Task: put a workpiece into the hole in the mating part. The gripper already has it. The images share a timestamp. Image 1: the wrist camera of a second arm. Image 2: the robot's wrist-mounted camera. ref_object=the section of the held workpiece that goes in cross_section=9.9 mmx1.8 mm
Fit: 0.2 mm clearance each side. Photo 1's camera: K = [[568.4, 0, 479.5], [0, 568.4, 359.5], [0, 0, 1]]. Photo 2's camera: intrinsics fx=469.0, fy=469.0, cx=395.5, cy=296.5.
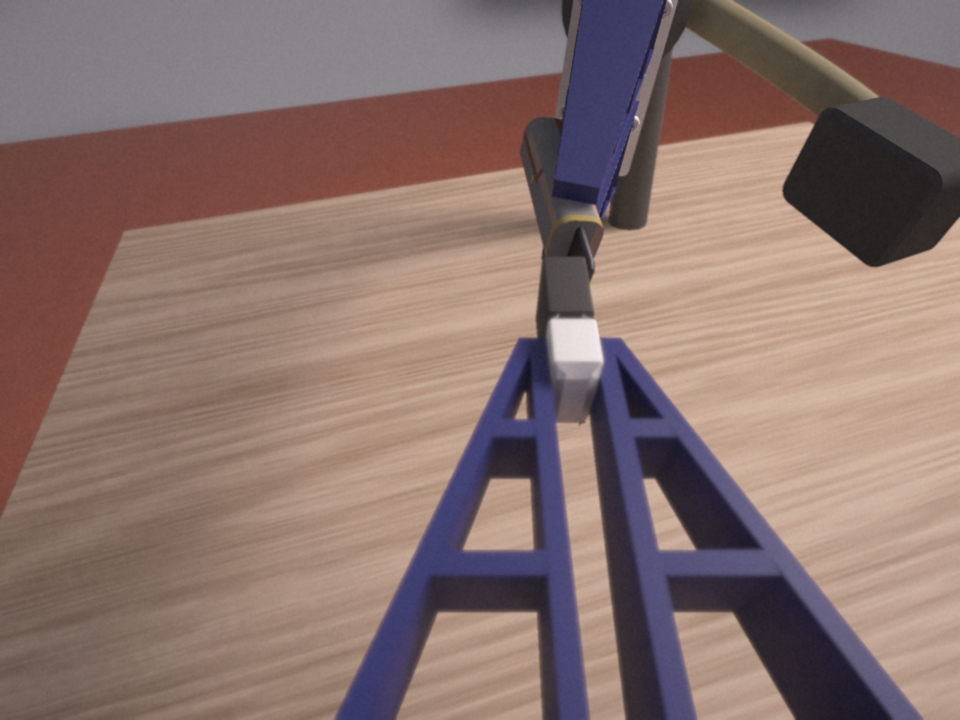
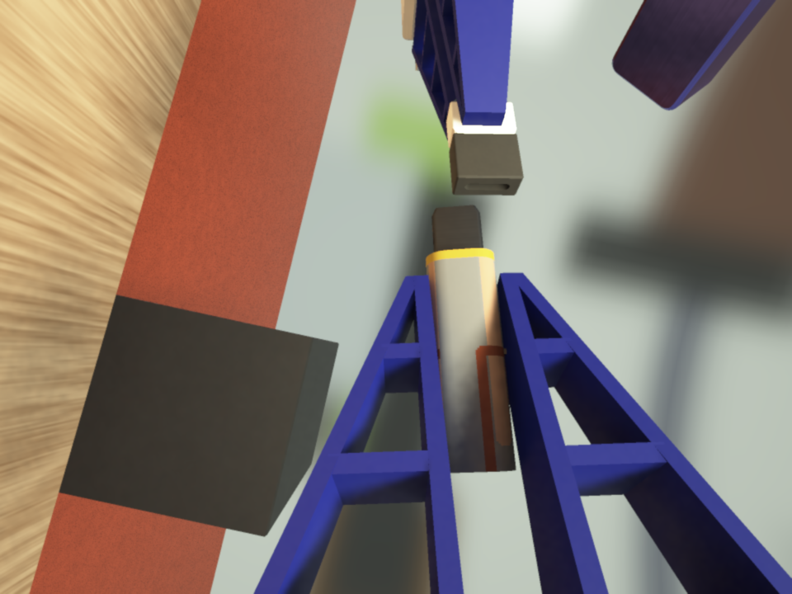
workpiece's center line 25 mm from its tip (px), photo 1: (562, 205)
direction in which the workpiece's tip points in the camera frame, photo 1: [0.10, 0.79, -0.60]
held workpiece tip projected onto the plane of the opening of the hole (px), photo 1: (592, 324)
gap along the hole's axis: 10.9 mm

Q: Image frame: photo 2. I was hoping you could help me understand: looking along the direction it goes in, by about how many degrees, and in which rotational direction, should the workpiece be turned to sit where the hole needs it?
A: 8° clockwise

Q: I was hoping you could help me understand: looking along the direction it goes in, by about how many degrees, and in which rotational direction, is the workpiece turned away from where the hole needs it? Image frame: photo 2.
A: 8° counterclockwise

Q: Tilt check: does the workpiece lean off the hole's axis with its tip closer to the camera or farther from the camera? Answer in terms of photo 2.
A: closer

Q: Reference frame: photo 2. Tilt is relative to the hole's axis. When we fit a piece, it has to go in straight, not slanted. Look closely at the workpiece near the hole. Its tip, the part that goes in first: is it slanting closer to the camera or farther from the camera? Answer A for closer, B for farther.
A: A
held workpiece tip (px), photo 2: (455, 208)
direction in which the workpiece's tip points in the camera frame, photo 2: [-0.03, -0.95, 0.30]
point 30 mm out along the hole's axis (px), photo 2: (501, 307)
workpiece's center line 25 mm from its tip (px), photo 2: (464, 325)

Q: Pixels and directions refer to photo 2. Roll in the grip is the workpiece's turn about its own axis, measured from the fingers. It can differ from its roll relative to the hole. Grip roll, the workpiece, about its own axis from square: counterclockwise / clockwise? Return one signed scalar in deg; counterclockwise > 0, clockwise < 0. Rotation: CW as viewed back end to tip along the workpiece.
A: 6
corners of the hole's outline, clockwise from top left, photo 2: (466, 183), (510, 184), (507, 190), (464, 189)
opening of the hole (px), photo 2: (487, 186)

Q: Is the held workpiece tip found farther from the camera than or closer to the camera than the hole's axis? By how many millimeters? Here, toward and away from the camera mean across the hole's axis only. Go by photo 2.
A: 9.5 mm closer

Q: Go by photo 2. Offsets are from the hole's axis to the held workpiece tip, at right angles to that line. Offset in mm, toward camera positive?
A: 9.5 mm
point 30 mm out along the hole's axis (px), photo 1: (546, 186)

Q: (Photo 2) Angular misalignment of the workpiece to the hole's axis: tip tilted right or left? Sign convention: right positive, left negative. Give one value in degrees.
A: 0
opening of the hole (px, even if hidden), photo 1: (558, 288)
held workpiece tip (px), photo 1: (586, 284)
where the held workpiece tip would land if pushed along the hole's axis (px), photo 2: (451, 165)
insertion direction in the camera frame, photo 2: [-0.02, -0.92, 0.40]

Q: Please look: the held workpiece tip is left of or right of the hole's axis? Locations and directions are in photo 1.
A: right
